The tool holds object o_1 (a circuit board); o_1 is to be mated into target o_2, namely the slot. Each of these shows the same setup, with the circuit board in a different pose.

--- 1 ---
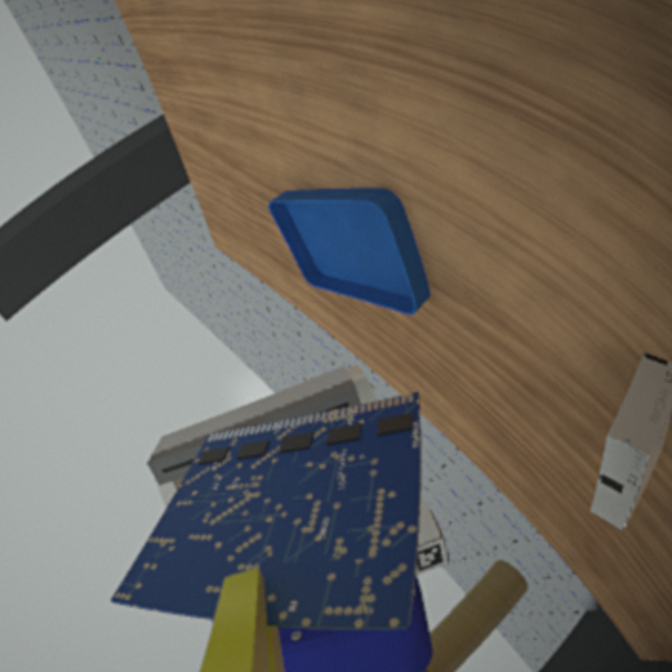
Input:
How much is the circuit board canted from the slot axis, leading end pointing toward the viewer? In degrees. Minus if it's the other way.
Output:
16

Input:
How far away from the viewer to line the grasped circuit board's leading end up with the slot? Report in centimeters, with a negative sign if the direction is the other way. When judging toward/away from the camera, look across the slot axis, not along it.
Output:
1.43

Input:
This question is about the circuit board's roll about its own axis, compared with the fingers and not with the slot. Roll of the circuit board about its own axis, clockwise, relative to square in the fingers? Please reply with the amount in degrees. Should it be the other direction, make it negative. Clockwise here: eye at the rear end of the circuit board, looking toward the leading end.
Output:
1
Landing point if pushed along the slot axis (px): (302,401)

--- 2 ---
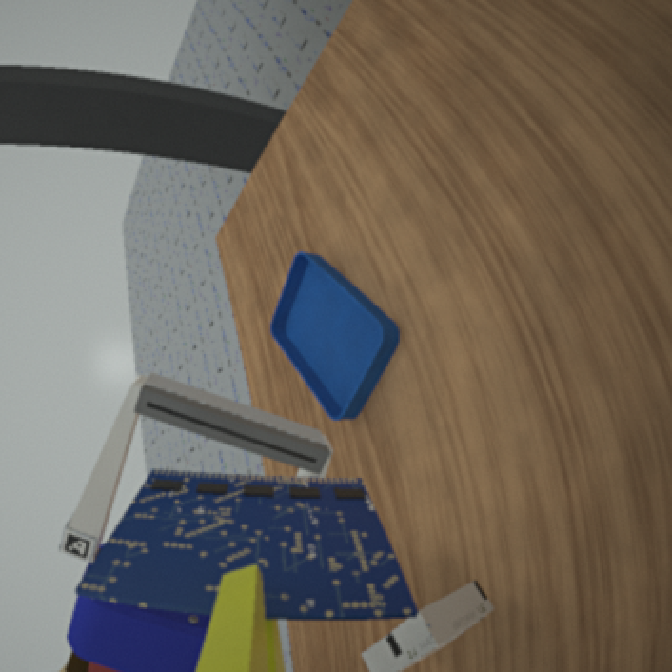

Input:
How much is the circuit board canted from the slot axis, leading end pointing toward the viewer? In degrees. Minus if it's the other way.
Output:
-5

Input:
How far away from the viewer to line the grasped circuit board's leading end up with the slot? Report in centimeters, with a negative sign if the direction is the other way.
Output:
-0.41

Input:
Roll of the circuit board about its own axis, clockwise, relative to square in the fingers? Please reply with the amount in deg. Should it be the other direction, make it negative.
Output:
25
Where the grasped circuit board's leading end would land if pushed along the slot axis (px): (253,442)

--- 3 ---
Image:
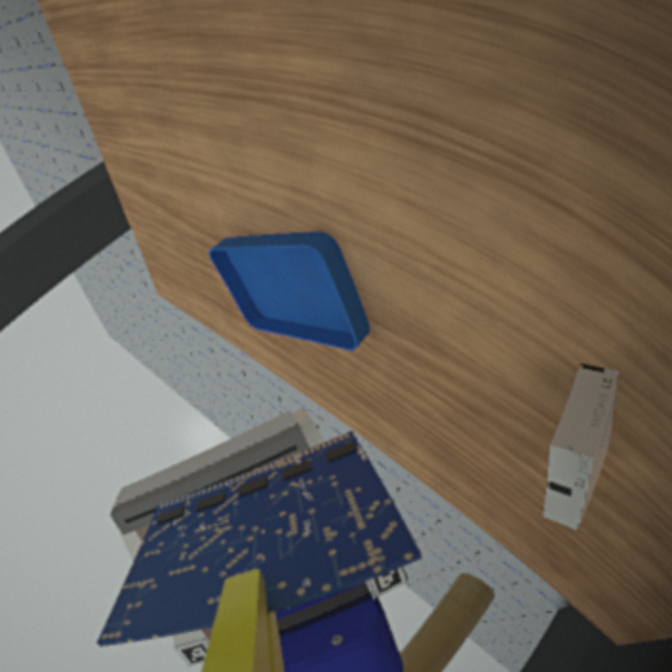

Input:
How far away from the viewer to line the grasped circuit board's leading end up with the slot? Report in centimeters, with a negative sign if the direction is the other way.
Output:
1.05

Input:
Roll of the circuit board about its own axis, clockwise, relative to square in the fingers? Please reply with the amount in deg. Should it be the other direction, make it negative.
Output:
0
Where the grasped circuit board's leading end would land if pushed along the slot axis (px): (249,458)

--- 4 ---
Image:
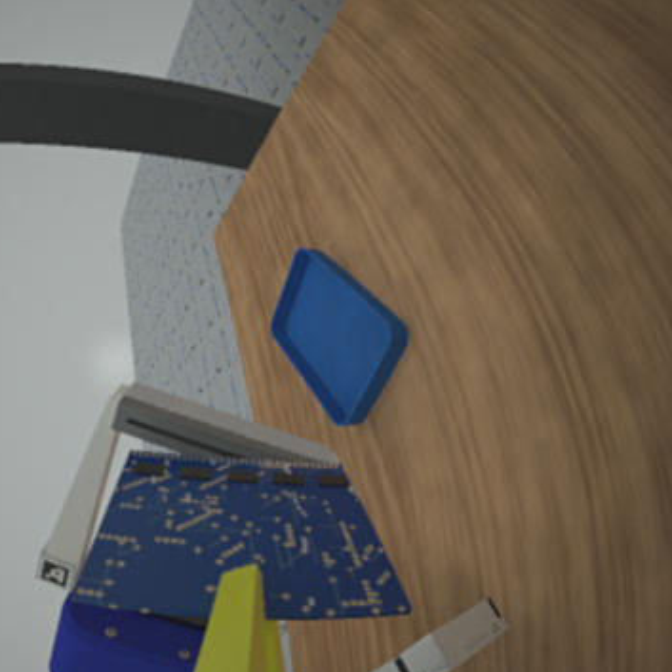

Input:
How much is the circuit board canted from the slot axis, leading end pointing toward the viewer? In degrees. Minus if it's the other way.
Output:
1

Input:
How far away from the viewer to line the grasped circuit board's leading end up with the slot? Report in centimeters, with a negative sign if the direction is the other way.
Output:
-0.11

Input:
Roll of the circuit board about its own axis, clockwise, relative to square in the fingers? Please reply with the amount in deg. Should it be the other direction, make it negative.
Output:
29
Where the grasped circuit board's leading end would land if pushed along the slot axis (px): (237,457)

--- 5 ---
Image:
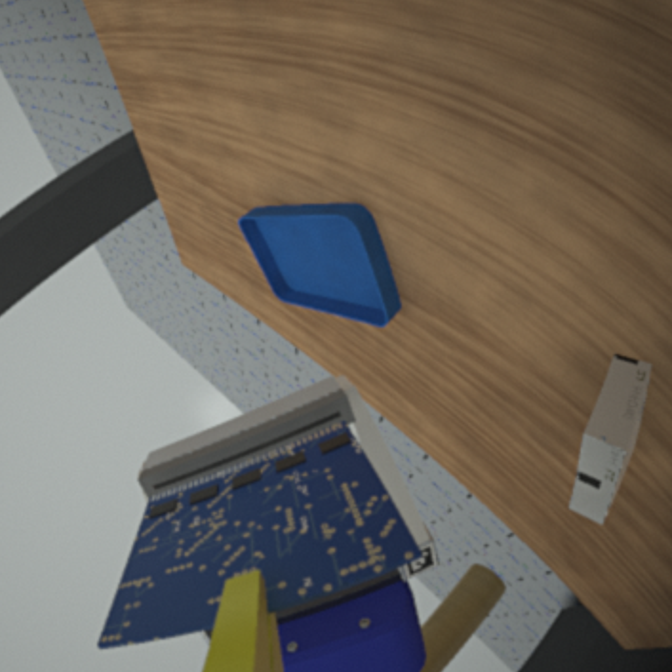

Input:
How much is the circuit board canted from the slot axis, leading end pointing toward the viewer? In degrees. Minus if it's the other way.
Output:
0

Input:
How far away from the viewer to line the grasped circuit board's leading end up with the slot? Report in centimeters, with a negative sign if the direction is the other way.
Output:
0.00

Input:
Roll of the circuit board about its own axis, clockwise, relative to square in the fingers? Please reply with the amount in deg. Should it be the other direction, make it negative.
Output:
0
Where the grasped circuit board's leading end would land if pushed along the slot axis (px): (244,453)

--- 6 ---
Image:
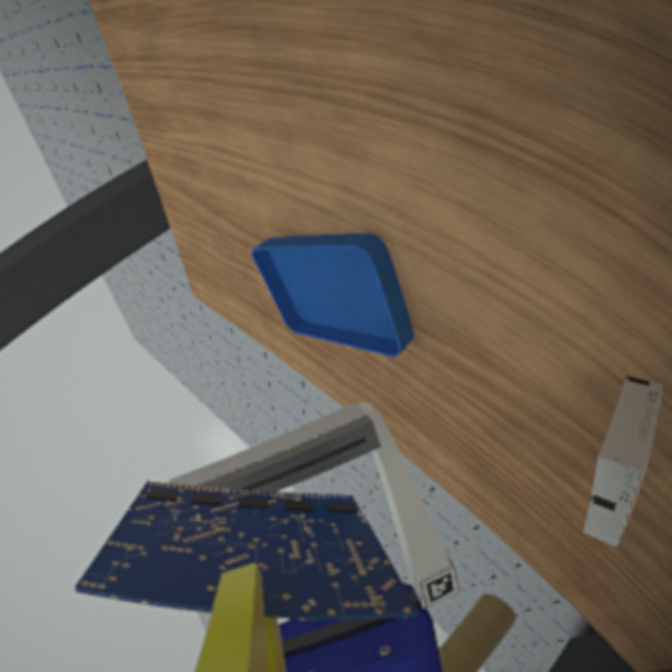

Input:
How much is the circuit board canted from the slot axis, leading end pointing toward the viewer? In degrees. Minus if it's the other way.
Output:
-5

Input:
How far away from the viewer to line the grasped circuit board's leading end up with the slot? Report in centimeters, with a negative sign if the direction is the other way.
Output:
-0.22

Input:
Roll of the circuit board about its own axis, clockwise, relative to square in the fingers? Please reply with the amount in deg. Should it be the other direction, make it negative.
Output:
28
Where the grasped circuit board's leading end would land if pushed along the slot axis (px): (249,488)

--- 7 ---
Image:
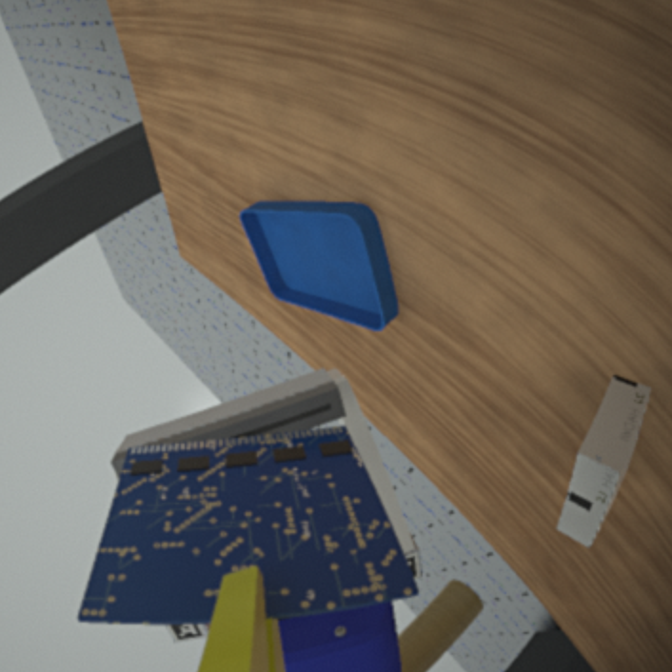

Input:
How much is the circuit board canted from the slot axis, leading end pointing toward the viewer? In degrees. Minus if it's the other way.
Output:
8

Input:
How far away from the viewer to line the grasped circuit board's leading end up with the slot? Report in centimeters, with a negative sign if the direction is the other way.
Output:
0.14

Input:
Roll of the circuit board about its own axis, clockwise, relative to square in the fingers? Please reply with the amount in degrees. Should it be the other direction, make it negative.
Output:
19
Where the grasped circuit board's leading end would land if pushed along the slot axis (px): (237,438)
